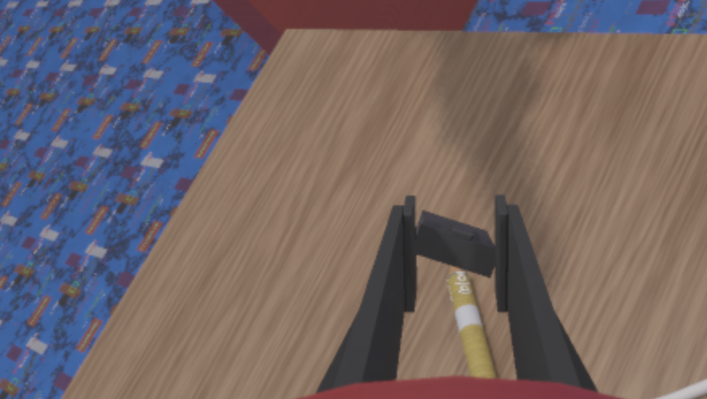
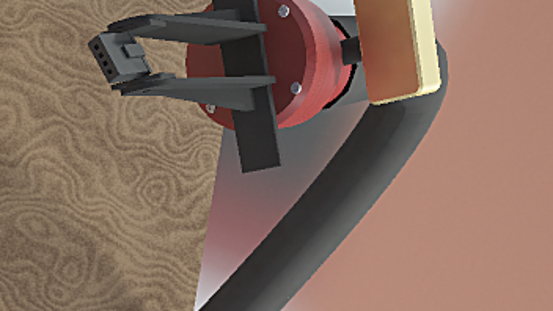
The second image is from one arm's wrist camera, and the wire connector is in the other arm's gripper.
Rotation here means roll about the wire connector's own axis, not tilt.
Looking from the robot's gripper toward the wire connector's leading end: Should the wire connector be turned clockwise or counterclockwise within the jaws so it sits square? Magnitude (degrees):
19.0 deg counterclockwise
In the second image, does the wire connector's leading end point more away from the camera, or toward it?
toward
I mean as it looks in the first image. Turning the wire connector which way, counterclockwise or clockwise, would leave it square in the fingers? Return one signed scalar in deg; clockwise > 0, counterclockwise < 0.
-19.0
